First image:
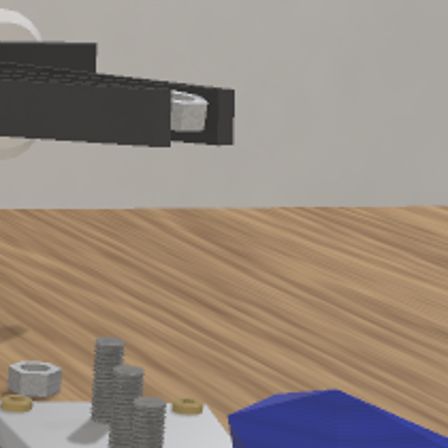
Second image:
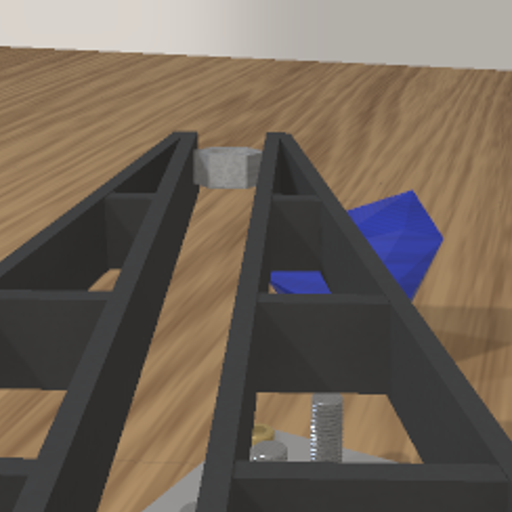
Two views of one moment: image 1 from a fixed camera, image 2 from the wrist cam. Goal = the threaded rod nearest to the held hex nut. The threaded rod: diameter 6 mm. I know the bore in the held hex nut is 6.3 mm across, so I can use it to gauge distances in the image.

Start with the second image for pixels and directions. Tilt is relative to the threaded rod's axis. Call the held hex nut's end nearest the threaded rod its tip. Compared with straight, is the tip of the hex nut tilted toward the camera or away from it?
The tip is tilted 6° toward the camera.

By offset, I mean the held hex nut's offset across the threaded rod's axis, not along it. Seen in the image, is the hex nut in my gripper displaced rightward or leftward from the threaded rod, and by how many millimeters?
Leftward, 6.3 mm

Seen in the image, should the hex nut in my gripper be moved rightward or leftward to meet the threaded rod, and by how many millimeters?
Rightward, 6.3 mm

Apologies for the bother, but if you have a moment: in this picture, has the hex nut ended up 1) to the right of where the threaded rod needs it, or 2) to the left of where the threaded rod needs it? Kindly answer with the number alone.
2
